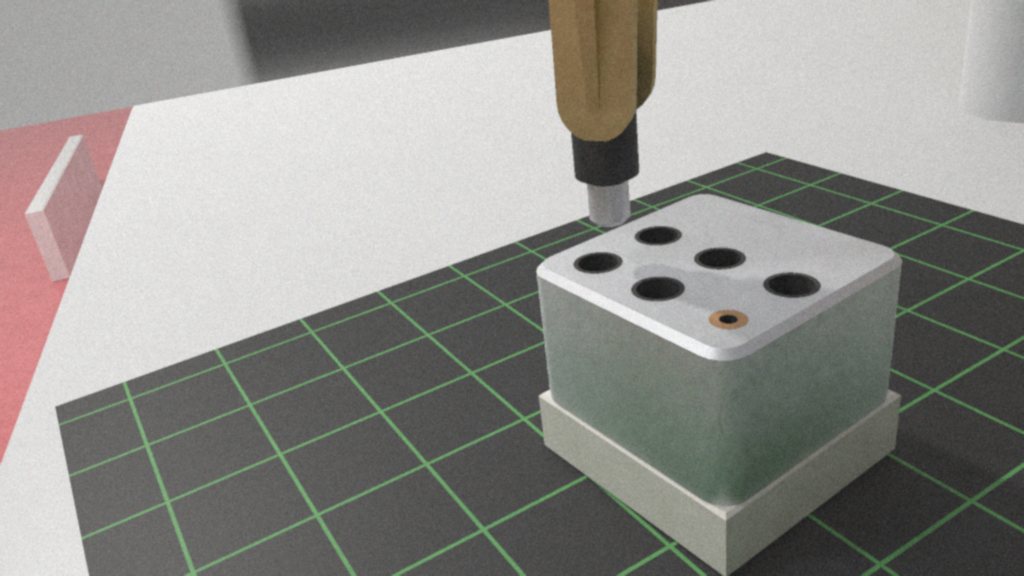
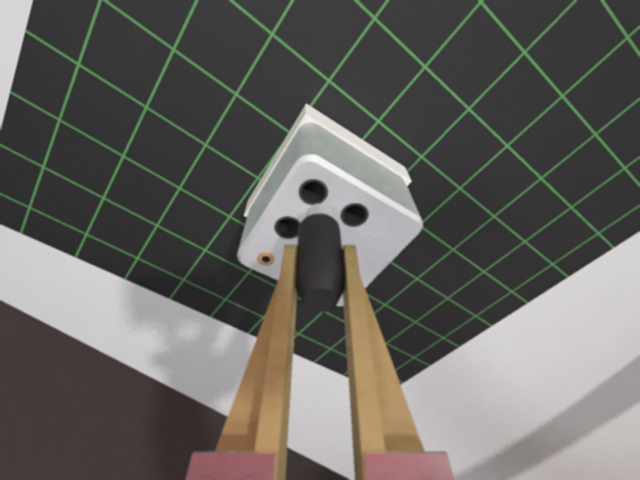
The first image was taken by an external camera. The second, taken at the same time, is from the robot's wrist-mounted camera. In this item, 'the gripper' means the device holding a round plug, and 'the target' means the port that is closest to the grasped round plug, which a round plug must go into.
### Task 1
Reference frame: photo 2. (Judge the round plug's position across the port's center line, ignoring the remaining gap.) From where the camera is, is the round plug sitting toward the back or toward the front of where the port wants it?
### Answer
back
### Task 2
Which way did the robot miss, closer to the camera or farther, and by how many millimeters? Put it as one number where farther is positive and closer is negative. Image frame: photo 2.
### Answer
+4 mm
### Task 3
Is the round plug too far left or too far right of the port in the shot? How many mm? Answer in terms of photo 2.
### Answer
Right, 2 mm
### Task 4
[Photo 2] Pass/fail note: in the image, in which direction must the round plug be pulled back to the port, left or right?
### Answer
Left
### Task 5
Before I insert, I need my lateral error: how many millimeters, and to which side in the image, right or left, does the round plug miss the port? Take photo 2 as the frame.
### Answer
2 mm, right
